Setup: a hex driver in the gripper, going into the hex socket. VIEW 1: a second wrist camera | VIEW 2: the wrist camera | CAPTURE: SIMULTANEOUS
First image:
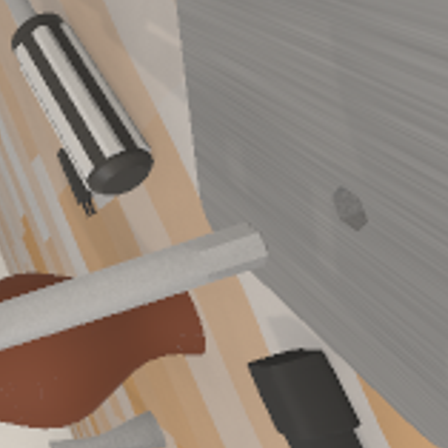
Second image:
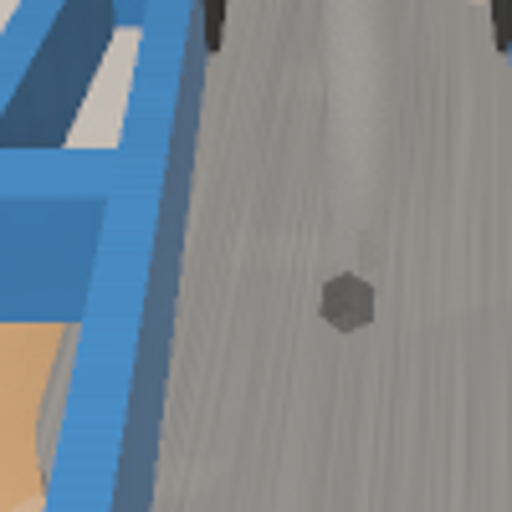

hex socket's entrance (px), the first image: (349, 208)
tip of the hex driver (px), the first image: (256, 242)
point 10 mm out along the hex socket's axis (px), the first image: (287, 228)
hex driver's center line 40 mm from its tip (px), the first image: (21, 319)
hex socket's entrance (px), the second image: (348, 301)
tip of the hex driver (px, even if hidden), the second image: (359, 249)
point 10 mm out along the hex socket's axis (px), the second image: (347, 256)
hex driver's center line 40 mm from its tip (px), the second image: (359, 31)
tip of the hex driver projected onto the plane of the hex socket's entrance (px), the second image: (359, 326)
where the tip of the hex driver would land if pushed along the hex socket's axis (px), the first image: (362, 208)
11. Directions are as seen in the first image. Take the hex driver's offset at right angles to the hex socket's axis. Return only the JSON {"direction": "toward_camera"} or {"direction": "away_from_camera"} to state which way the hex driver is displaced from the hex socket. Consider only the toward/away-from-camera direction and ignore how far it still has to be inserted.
{"direction": "toward_camera"}
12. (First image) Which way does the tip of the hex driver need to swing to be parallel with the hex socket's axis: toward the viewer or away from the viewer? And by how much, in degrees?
0°
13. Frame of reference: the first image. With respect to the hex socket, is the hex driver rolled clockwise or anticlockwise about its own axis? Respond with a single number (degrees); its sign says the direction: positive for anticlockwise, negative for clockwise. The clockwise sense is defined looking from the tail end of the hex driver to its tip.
6
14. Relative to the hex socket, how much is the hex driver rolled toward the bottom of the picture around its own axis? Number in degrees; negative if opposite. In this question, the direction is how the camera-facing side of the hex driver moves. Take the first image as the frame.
-6
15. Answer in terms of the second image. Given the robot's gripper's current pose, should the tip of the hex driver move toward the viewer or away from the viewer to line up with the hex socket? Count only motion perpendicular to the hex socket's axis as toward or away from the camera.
away
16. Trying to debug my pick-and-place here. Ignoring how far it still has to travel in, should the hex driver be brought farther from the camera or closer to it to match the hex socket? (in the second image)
Farther
